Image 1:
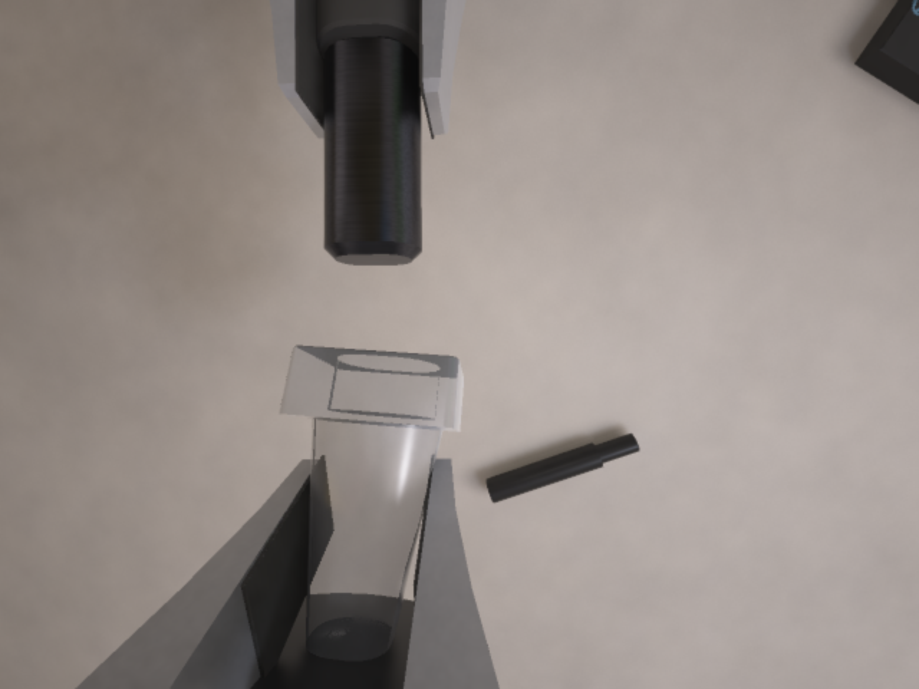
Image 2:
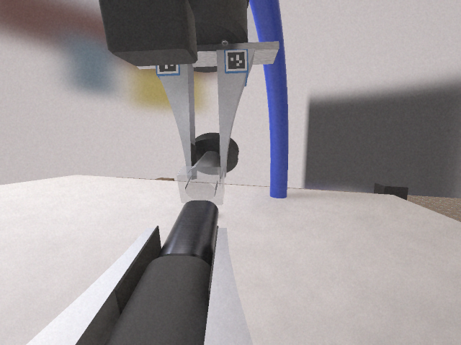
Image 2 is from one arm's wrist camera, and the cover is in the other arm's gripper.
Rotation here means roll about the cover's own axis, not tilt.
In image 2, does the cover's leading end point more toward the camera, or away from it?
Toward
